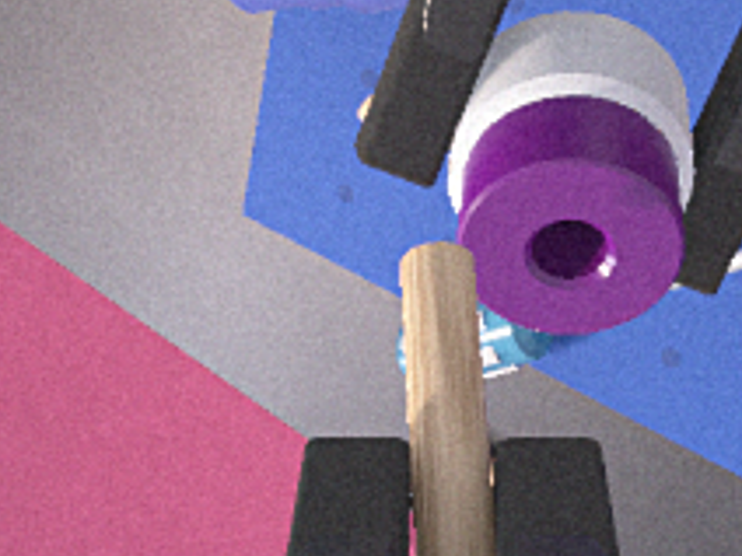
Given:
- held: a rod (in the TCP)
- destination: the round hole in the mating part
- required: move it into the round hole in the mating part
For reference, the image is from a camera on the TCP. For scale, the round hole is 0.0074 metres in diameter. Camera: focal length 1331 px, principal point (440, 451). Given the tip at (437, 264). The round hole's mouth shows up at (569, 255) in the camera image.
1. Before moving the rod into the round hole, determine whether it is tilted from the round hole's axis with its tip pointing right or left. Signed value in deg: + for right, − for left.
-7

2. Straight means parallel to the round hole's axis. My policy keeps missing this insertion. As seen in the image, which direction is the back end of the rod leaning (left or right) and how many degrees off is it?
Right, 7 degrees

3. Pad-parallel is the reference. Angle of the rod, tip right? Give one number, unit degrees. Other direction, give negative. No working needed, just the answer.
-4

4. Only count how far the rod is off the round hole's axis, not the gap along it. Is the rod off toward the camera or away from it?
toward

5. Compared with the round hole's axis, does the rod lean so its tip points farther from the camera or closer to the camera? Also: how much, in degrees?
14° closer

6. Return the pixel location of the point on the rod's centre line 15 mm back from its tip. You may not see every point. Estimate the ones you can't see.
(447, 413)

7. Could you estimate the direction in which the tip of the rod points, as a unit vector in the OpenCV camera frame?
[-0.06, -0.88, 0.46]

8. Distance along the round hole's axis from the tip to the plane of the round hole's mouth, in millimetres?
9.8 mm

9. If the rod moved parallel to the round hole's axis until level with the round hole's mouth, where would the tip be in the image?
(444, 194)

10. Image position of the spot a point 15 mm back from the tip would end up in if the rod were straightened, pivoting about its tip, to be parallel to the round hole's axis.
(425, 387)
